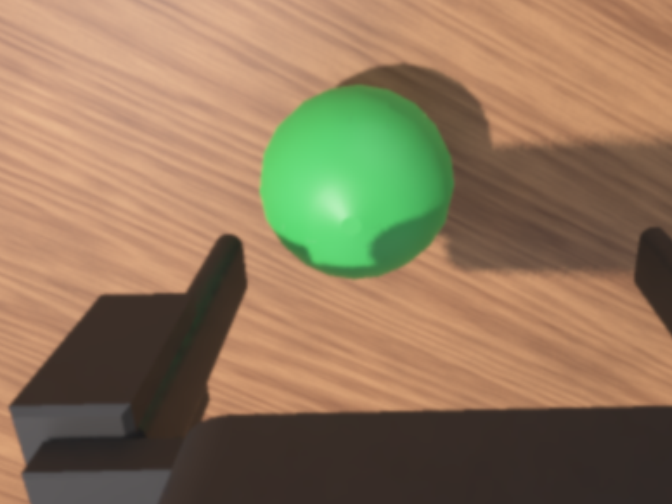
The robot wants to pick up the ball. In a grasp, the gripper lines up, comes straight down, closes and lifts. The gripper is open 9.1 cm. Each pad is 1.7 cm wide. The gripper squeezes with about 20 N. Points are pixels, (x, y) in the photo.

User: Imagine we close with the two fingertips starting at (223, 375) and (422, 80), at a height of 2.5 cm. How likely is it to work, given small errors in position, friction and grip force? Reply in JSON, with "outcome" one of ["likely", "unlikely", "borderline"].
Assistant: {"outcome": "likely"}
